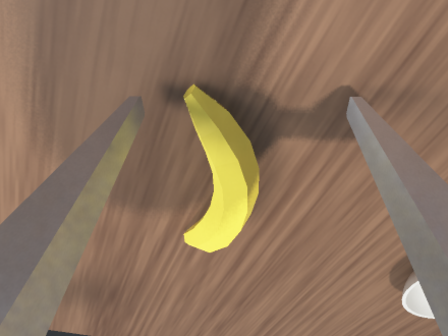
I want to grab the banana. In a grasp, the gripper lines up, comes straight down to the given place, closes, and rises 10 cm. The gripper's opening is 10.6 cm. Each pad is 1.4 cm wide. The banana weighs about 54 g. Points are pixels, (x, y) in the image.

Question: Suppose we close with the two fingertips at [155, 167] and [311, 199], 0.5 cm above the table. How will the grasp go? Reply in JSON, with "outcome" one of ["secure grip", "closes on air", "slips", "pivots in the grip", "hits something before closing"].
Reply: {"outcome": "secure grip"}
